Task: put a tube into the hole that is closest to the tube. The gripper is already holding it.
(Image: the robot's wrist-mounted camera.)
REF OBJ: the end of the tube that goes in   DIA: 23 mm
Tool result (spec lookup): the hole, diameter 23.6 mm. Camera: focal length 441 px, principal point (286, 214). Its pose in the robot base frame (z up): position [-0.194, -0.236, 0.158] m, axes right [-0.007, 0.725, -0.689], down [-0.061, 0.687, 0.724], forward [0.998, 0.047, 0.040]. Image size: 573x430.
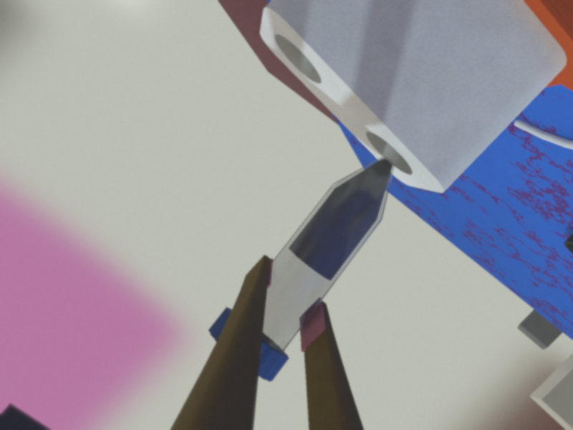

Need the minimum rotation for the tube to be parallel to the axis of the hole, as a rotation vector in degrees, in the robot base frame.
[5, 11, 0]

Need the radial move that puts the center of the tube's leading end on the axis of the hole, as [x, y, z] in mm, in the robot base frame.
[-1.2, -2.1, 0.0]

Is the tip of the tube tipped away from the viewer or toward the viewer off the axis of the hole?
Away

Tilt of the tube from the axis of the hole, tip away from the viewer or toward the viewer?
Away

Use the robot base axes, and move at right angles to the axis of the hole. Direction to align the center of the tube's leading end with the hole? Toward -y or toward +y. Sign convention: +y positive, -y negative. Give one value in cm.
-0.21

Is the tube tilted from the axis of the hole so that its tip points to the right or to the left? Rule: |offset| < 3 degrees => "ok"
Left

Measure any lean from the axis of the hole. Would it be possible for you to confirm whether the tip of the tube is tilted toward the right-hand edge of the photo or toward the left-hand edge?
It is tilted toward the left-hand edge.

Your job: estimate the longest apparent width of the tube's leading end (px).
15 px

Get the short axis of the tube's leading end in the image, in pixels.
6 px

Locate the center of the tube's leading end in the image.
(388, 161)

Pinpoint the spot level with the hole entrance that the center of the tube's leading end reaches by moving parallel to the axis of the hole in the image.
(391, 157)

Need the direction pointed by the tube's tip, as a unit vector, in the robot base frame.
[0.19, -0.08, -0.98]

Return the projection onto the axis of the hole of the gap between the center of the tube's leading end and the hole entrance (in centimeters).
0.20 cm

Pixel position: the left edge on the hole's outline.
(366, 132)

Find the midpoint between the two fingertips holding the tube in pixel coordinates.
(286, 288)

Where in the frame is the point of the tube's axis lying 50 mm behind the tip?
(309, 264)

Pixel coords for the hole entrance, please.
(388, 153)

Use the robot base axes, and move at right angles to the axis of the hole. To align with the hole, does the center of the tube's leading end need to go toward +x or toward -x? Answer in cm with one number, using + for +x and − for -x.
-0.12

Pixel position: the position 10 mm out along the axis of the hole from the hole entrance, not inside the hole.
(370, 172)

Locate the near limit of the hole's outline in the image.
(393, 147)
